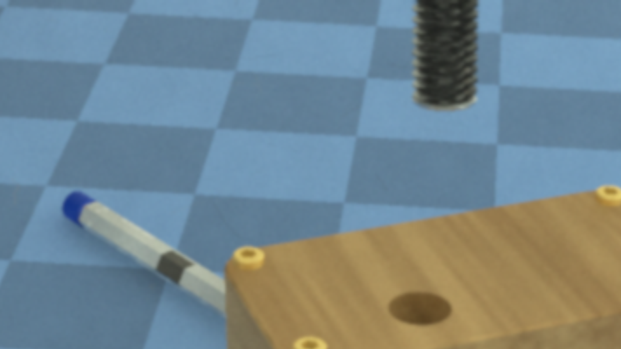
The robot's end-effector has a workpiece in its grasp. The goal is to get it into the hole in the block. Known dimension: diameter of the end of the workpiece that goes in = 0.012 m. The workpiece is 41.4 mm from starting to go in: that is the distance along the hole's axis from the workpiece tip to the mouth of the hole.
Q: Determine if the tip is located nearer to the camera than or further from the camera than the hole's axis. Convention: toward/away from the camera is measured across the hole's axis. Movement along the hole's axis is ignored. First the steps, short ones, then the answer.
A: Tip at (444, 102), hole at (420, 308)
Gap along the axis ≈ 41.4 mm
Pushed straight in, it lands at (434, 300)
Its miss has a component of 8.1 px further from the camera
Scale that way ≈ 2.7 px/mm
Offset = 8.1 / 2.7 = 3.0 mm
Answer: further
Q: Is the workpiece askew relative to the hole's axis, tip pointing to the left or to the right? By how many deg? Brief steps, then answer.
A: Tip at (444, 102)
10 mm back along its center line: (445, 46)
If it were straight, that would be at (447, 49)
The difference has a component of 2.3 px to the left
At about 5.68 px/mm, that's 2.3 / 5.68 = 0.4 mm
Its top leans asin(0.4 / 10) = 2° that way, so its tip points to the right
Answer: right, 2°
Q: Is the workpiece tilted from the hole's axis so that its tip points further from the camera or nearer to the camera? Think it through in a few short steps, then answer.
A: Tip at (444, 102)
10 mm back along its center line: (445, 46)
If it were straight, that would be at (447, 49)
The difference has a component of 3.4 px further from the camera
At about 2.28 px/mm, that's 3.4 / 2.28 = 1.5 mm
Its top leans asin(1.5 / 10) = 9° that way, so its tip points nearer to the camera
Answer: nearer
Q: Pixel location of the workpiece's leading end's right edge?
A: (476, 102)
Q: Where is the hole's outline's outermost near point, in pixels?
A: (419, 325)
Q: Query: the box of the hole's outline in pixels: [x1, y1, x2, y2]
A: [388, 291, 451, 325]
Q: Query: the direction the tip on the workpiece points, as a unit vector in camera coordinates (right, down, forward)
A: [0.01, 0.88, 0.47]
